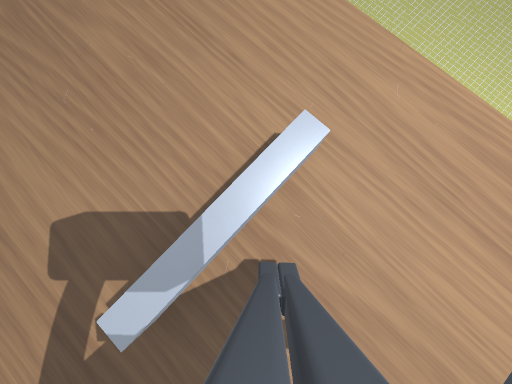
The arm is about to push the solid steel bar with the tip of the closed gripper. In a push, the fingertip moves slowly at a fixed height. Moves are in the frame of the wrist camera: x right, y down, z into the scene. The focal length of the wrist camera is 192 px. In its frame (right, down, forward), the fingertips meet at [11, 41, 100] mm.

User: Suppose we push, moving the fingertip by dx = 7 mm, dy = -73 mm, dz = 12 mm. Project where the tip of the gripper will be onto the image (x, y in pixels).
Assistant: [286, 137]

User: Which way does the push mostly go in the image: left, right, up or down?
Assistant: up

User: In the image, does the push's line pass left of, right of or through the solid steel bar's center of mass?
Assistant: Right of it

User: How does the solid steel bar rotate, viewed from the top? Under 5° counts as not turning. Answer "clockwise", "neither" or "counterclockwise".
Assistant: counterclockwise

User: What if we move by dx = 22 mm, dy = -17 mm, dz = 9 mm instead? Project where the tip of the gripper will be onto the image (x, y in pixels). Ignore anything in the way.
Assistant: [314, 233]
